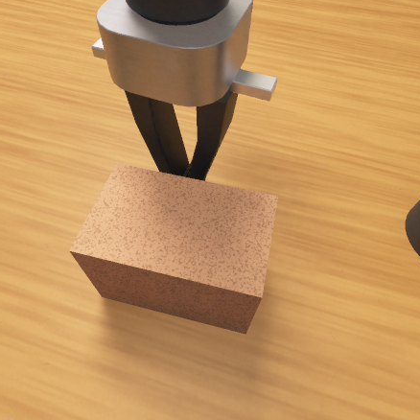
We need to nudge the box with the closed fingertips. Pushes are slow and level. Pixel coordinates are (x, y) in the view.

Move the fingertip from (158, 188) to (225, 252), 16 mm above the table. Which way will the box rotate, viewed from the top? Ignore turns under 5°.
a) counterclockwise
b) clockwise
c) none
b
